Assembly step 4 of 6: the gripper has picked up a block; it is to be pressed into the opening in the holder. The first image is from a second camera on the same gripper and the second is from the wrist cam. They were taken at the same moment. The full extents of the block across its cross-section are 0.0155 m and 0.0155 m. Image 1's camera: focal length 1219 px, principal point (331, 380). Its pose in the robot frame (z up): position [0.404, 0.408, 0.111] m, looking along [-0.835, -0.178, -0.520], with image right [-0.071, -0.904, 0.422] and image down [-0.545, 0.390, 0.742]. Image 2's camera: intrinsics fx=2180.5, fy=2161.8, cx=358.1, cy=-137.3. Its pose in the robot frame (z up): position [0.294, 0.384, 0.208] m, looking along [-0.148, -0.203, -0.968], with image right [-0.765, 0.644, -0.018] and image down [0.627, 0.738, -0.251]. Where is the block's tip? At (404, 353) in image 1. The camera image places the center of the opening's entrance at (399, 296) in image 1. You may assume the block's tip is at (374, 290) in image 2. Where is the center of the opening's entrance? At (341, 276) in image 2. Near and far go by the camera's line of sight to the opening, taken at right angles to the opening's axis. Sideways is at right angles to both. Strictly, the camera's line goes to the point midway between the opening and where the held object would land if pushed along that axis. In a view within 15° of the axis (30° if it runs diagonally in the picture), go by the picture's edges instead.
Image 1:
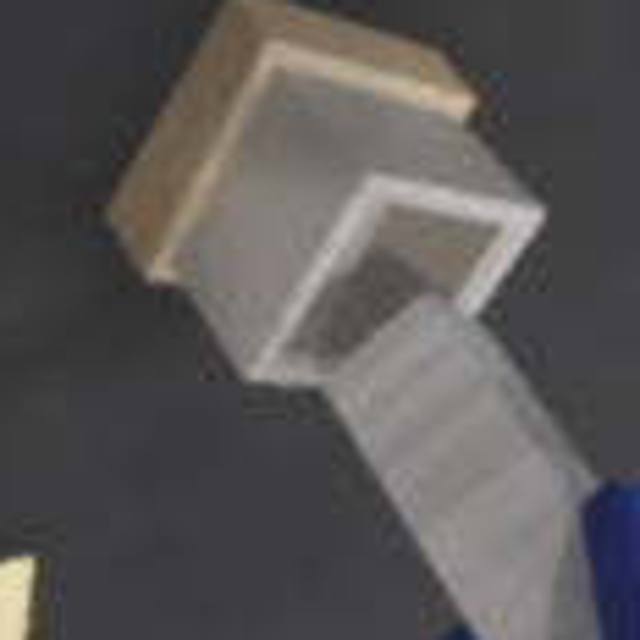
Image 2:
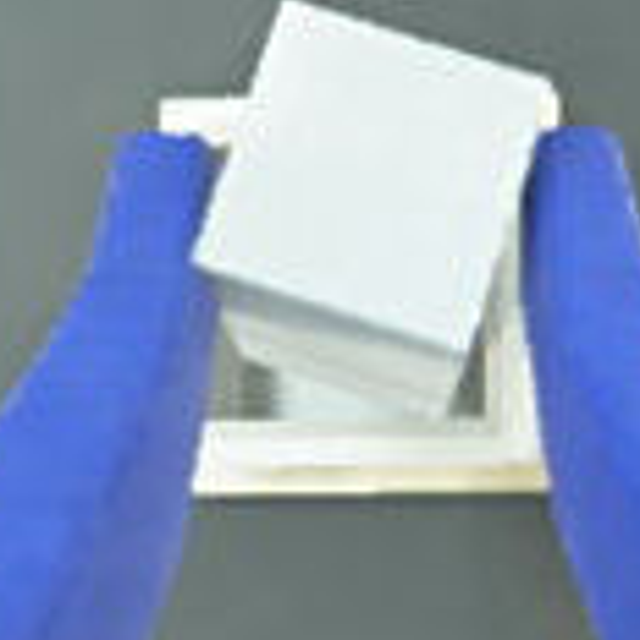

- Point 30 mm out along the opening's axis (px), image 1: (547, 482)
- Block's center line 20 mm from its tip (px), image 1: (498, 493)
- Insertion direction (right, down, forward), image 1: [-0.47, -0.67, 0.57]
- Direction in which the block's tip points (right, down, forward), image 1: [-0.47, -0.75, 0.46]
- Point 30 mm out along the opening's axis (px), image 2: (285, 247)
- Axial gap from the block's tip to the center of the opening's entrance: 0.64 cm
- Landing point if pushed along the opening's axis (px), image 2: (382, 295)
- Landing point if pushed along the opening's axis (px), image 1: (376, 317)
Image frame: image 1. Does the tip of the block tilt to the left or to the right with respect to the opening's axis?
Right
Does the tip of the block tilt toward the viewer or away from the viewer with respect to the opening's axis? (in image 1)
Toward
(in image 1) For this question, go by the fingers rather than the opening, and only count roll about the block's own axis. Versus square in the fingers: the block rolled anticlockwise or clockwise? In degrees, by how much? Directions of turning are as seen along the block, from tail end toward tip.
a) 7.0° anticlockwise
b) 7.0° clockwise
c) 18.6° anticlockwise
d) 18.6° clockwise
d
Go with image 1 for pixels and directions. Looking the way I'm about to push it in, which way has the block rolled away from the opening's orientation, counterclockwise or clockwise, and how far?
Clockwise, 18.6°.
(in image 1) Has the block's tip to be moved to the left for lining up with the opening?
No
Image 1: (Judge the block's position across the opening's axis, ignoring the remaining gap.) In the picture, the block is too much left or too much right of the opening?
Too much left
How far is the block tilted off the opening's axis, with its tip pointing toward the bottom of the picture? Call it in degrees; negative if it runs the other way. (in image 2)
+4.3
